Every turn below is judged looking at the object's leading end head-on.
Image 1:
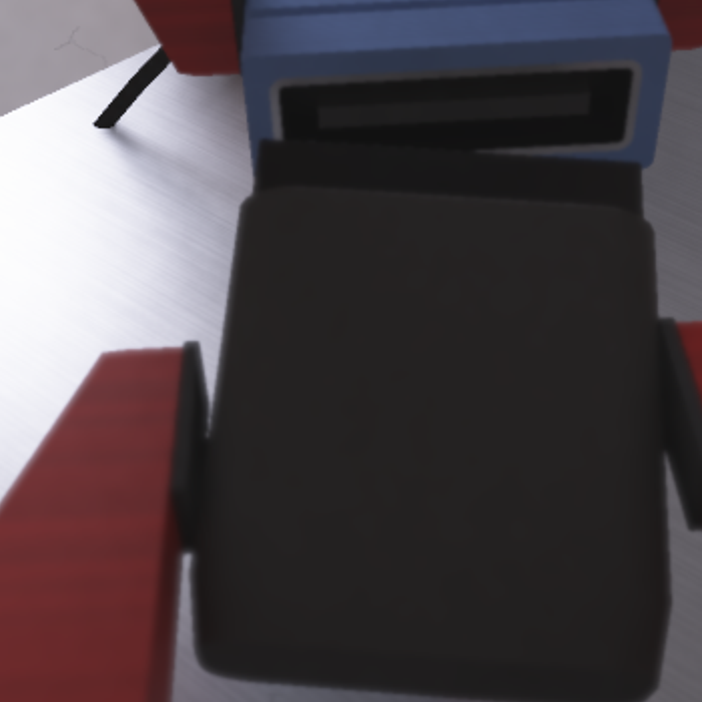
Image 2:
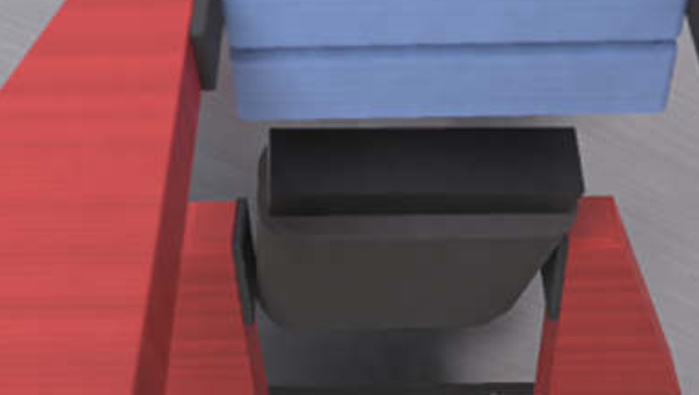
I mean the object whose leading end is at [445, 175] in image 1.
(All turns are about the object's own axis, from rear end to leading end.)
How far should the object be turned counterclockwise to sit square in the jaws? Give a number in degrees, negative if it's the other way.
-2
